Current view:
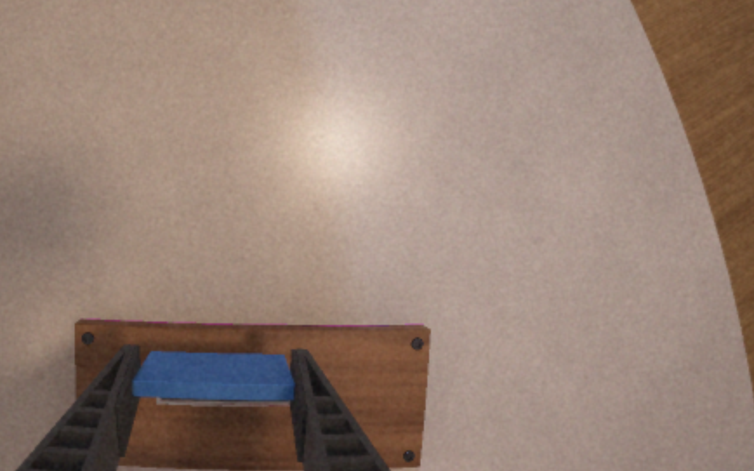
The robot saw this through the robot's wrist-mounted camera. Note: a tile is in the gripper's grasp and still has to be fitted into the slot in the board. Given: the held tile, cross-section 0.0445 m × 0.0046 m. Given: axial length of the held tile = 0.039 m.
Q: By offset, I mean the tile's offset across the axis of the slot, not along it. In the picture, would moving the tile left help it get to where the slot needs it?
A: No

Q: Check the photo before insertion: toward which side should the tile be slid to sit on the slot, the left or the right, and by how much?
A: The right, 2.2 mm

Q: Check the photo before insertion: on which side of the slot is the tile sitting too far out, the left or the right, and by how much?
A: The left, 2.2 mm

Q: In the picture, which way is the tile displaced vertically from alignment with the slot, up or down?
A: Up

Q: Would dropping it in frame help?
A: Yes

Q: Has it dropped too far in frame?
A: No
